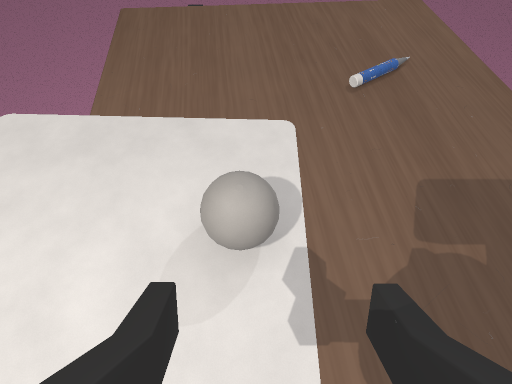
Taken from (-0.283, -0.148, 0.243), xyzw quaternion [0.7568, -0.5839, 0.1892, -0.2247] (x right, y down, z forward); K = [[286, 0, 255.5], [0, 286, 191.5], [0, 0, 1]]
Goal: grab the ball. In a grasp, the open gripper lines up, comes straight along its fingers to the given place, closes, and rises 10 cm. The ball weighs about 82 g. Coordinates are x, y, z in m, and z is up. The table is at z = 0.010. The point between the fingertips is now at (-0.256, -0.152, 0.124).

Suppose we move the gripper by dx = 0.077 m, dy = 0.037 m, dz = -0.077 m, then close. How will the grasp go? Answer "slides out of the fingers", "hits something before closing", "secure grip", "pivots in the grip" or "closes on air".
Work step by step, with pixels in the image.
Open fingertips: (192, 217) and (289, 218)
Their height above the table: 0.037 m
Way in: clear.
The fingers overlap it by 0.021 m from their tips.
Width at the pads: 0.059 m
Once gripped, the pads press on it about 20° from head-on.
Weight: about 82 g
Center of mass: (240, 210)
The pads can hold that.
Answer: secure grip

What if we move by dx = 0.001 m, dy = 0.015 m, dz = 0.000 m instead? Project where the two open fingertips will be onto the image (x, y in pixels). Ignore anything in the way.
(143, 295) and (331, 296)

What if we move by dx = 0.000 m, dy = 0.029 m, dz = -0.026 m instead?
(133, 305) and (290, 305)

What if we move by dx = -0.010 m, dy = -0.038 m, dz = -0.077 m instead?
(258, 373) and (387, 373)

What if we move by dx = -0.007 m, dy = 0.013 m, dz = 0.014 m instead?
(127, 310) and (345, 311)
